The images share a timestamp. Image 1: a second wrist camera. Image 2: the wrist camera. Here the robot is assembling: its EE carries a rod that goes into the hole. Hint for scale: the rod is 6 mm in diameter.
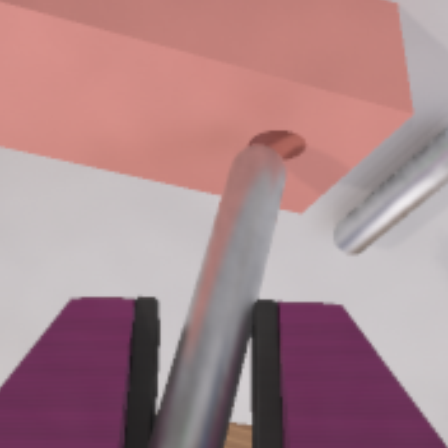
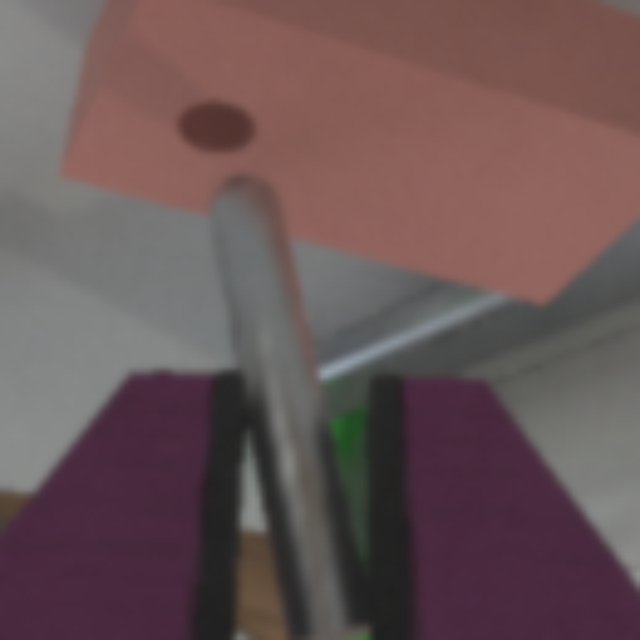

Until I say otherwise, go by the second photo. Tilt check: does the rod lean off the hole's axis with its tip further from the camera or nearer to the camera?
nearer
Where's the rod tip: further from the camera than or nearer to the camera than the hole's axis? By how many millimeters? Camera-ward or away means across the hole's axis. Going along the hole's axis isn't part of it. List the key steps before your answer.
The second photo: tip at (238, 179), hole at (216, 128)
The first photo: tip at (263, 152), hole at (277, 145)
Let g be the gap along the axis, d the offset away from the second photo's camera, and s the offset to the right in the second photo
s ≈ 2.1 mm
In the second photo it looks 4.0 mm out along the axis: 0.77 g + 0.64 d - 0.01 s = 4.0
In the first photo it looks 0.7 mm out along the axis: 0.86 g - 0.51 d - 0.09 s = 0.7
Solving: g = 2.8 mm, d = 2.9 mm
So: further, 2.9 mm
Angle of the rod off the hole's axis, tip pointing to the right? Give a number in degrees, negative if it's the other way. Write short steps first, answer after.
Tip at (238, 179)
30 mm back along its center line: (317, 565)
If it were straight, that would be at (212, 553)
The difference has a component of 109.7 px to the right
At about 15.2 px/mm, that's 109.7 / 15.2 = 7.2 mm
Its back end leans asin(7.2 / 30) = 14° that way, so its tip points to the left
So: -14
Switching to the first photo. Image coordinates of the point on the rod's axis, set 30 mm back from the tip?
(192, 421)
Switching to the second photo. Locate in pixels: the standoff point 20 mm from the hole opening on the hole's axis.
(197, 348)
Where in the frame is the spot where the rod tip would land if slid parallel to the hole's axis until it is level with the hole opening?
(240, 153)
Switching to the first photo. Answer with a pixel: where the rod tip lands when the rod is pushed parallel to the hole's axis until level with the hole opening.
(262, 130)
